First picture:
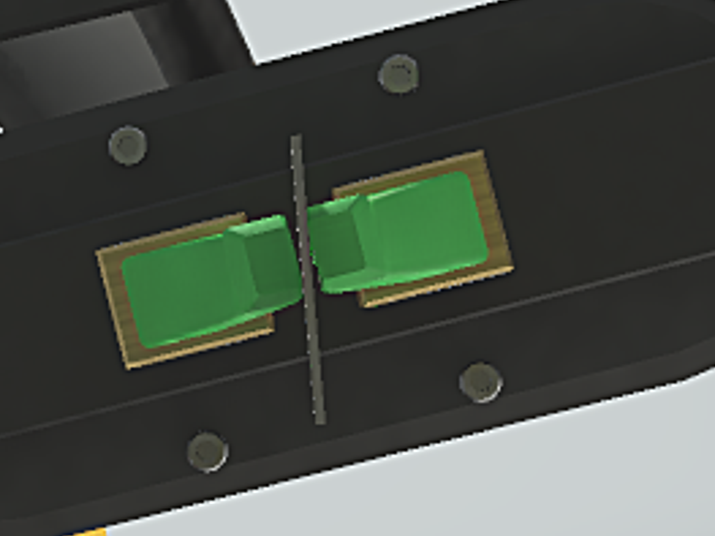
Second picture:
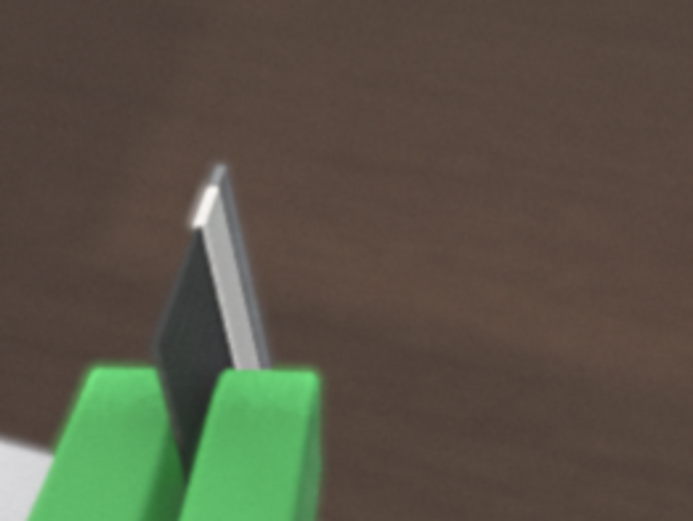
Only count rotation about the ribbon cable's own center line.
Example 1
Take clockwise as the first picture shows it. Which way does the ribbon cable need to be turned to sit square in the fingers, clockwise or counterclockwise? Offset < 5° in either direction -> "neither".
counterclockwise

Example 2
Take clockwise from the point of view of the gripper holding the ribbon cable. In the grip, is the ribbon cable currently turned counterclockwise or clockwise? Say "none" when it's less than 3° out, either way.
counterclockwise

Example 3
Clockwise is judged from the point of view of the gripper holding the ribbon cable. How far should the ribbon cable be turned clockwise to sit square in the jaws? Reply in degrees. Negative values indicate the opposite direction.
10

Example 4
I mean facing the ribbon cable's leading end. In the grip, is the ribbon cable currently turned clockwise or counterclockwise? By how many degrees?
clockwise, 10°
